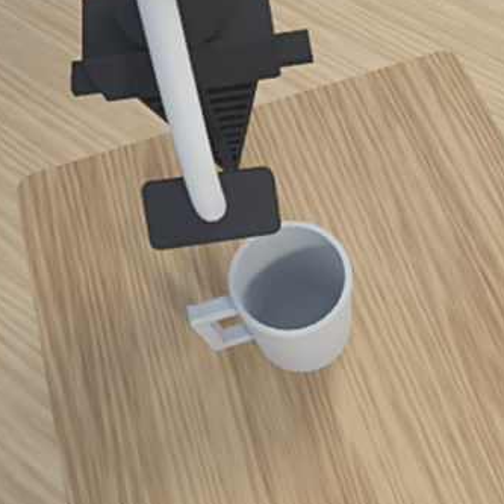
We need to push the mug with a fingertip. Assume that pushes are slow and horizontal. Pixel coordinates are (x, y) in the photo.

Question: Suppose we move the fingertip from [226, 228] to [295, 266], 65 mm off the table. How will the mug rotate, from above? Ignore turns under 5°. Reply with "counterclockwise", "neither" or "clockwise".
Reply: clockwise
